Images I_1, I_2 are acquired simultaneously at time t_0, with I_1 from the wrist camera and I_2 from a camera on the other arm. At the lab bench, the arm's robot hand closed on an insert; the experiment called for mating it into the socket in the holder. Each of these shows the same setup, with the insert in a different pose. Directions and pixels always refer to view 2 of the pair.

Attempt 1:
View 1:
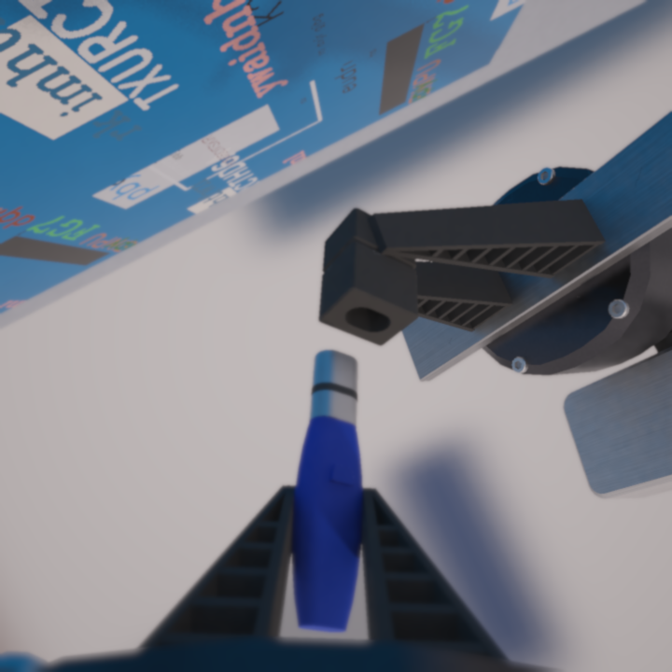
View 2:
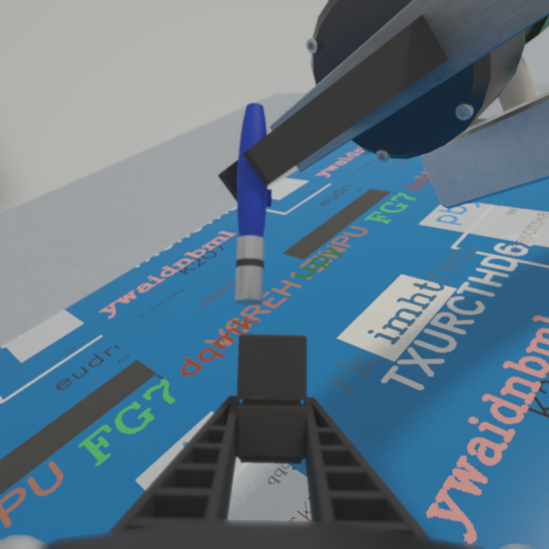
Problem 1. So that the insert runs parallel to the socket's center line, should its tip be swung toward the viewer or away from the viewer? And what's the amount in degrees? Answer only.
0°
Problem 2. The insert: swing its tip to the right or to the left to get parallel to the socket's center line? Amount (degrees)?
0°
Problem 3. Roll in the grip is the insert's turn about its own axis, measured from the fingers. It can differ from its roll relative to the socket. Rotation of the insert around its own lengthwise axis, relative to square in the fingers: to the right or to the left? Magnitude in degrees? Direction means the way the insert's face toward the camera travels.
Left, 29°
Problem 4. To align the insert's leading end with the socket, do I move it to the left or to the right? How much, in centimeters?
Right, 0.56 cm
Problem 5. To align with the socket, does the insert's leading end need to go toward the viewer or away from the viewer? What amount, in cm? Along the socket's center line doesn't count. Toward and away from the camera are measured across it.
Toward, 0.40 cm
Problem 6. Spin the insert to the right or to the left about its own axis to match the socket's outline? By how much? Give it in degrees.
Left, 1°
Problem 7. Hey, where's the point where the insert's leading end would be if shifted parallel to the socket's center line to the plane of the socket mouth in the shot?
(248, 338)

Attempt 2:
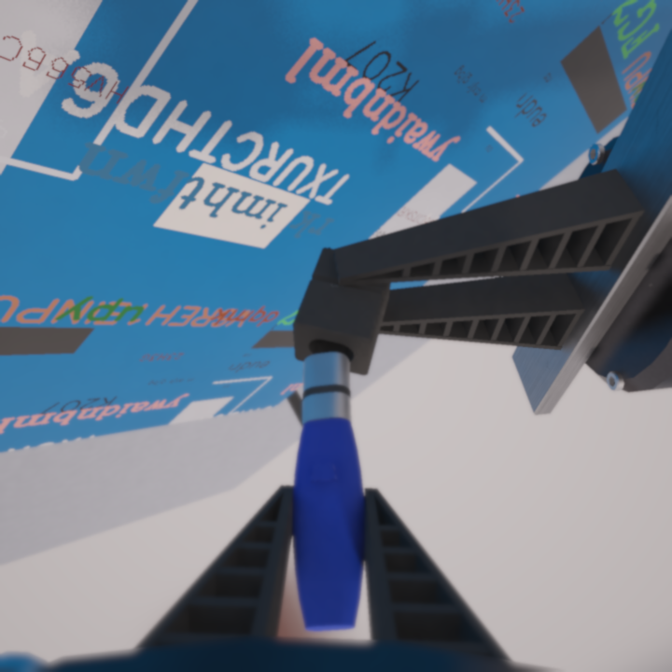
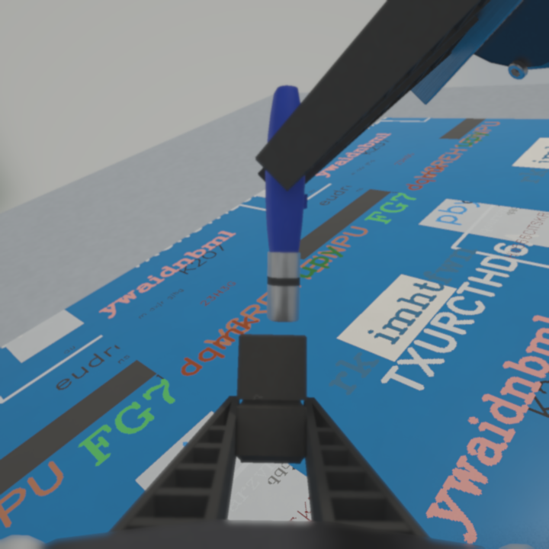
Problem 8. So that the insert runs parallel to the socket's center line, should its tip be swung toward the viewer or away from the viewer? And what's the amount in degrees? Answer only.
Toward, 16°
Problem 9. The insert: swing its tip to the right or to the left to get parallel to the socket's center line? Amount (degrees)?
0°
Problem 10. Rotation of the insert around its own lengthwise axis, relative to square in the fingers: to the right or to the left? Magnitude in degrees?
Right, 12°
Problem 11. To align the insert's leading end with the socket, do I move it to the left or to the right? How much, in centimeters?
Left, 0.21 cm
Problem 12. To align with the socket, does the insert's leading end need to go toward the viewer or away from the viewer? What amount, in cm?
0.00 cm
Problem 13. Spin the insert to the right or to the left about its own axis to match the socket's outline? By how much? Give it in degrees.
Left, 12°
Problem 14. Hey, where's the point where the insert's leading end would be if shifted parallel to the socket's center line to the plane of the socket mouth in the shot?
(282, 338)

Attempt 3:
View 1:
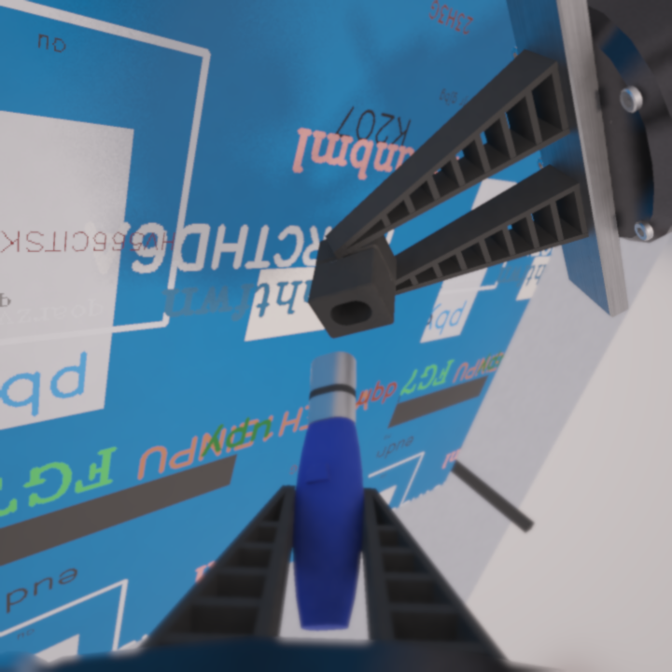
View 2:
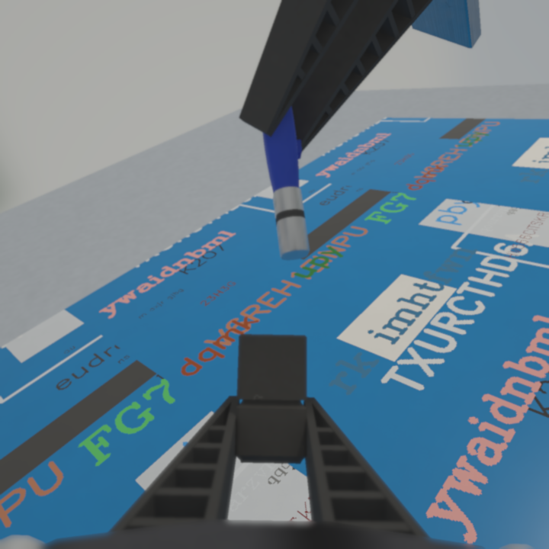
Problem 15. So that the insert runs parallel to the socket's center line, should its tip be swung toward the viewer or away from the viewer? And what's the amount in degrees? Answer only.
Toward, 1°
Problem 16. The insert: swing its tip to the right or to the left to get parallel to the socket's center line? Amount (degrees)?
Left, 8°
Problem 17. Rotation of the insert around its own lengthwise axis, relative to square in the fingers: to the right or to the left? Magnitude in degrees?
Right, 29°
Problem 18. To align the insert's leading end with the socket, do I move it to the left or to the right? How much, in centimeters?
Left, 0.48 cm
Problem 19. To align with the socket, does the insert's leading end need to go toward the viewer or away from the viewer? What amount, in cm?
Toward, 0.02 cm
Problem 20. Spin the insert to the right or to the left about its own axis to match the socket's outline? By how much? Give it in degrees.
Left, 2°
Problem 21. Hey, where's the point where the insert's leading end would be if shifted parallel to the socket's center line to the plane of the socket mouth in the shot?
(294, 338)

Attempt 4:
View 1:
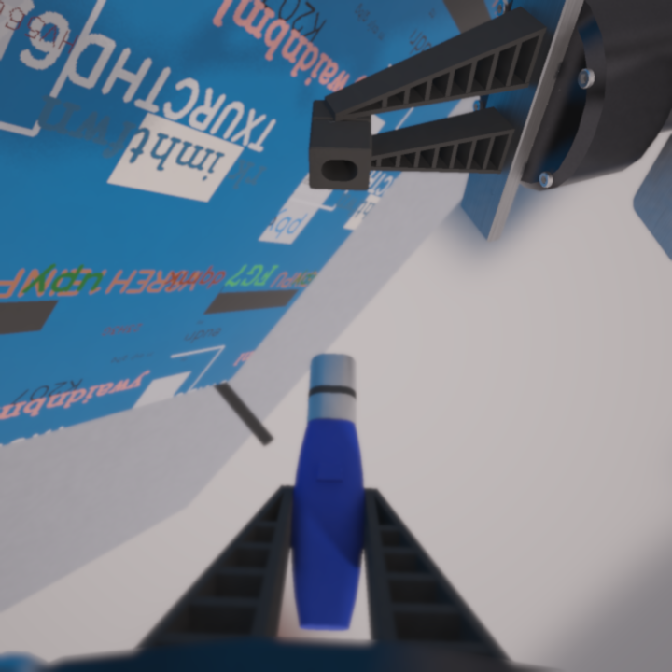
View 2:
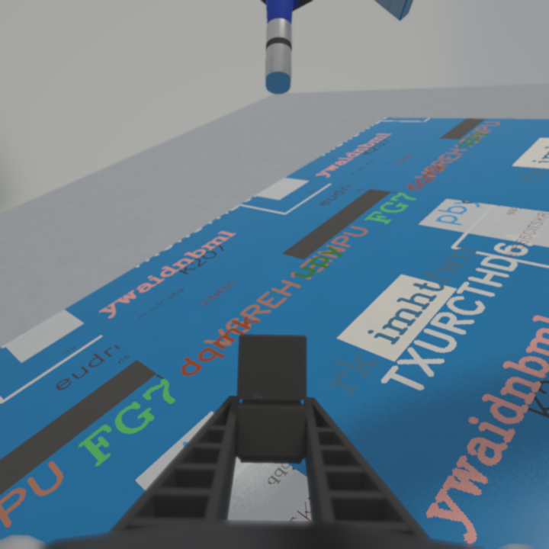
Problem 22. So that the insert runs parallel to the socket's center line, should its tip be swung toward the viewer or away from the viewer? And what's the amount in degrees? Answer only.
0°
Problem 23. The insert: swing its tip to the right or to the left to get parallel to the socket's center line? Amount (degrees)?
0°
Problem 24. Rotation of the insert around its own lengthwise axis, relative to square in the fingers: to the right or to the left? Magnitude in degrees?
0°
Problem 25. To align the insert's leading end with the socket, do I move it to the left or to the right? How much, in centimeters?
Left, 0.02 cm
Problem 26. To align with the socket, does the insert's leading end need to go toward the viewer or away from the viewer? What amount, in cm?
Away, 0.01 cm
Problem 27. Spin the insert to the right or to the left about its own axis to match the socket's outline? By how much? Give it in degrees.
0°
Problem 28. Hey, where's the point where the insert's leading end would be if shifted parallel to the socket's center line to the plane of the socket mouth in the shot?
(273, 337)
